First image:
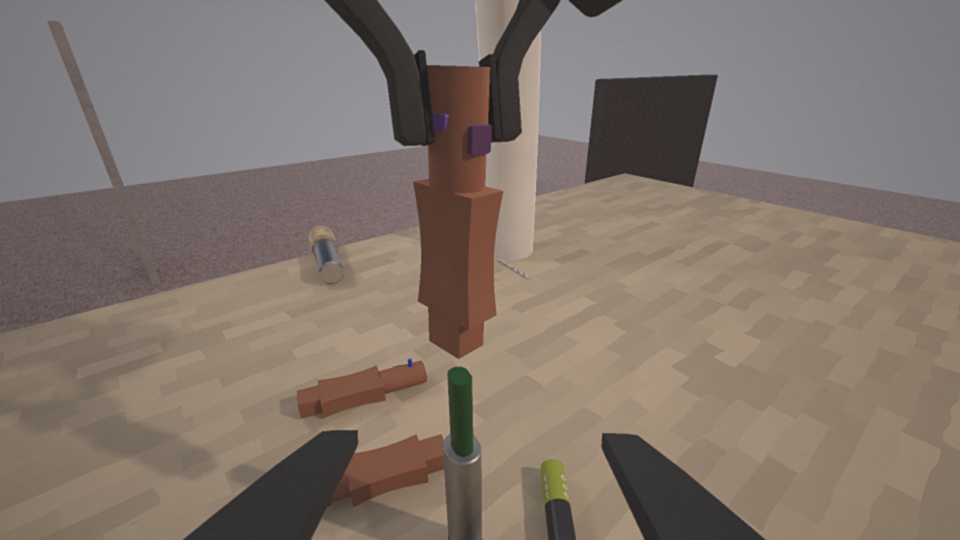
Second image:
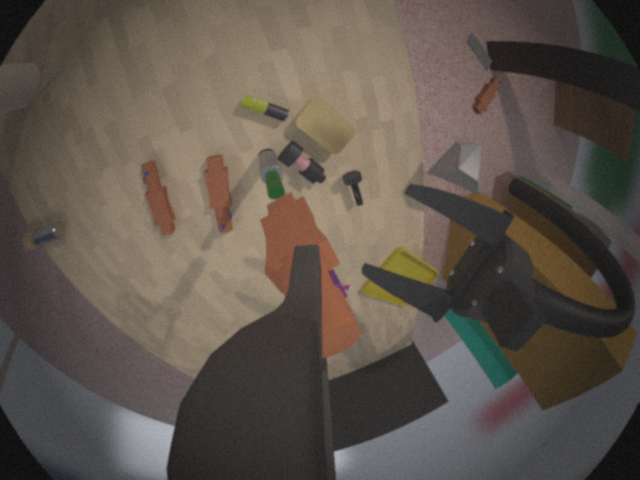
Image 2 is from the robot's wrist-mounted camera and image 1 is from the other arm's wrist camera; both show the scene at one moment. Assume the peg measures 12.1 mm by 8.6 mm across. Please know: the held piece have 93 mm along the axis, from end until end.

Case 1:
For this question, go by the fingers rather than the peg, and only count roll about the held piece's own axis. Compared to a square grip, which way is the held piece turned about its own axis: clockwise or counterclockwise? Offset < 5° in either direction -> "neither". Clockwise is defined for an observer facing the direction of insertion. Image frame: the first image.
counterclockwise

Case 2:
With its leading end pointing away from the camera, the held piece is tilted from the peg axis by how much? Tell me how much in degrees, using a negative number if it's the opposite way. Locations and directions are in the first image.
-1

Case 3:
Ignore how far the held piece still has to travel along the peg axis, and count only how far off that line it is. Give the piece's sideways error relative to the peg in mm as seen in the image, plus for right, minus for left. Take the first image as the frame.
-1.0 mm

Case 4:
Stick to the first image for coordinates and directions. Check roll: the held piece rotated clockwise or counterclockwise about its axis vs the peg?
counterclockwise

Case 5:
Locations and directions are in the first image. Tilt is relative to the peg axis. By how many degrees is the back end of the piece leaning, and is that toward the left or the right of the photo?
2°, toward the right.

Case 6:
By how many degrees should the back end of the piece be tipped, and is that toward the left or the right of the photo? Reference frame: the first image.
2°, toward the left.

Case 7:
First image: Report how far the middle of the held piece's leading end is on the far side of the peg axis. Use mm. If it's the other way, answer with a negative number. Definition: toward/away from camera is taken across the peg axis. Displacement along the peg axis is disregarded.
-2.9

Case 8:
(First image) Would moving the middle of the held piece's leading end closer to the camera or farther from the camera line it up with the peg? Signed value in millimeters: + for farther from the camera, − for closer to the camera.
+2.9

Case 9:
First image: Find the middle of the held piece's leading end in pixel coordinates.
(455, 343)

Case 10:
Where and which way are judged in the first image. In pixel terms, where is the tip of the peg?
(459, 375)

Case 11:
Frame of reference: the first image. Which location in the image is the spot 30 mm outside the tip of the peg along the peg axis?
(457, 311)

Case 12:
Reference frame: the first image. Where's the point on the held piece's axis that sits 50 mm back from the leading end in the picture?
(456, 213)

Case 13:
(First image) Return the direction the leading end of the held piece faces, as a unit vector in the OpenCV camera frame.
[-0.03, 0.90, 0.44]

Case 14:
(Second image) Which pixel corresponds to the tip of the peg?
(276, 193)

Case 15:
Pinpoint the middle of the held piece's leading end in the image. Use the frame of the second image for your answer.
(283, 206)

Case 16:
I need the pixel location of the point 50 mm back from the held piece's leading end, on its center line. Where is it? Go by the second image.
(299, 255)

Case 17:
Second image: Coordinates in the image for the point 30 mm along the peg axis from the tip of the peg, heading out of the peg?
(281, 213)

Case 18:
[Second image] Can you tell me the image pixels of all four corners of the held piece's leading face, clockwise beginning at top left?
(266, 204), (291, 191), (300, 208), (276, 221)

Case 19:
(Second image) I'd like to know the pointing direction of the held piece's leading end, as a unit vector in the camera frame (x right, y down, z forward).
[-0.26, -0.51, 0.82]

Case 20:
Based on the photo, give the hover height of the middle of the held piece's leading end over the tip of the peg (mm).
17.9 mm

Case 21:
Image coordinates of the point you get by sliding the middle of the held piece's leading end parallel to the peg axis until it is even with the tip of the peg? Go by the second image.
(280, 195)

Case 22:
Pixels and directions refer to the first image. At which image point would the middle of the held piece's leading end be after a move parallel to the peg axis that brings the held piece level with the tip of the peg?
(457, 380)
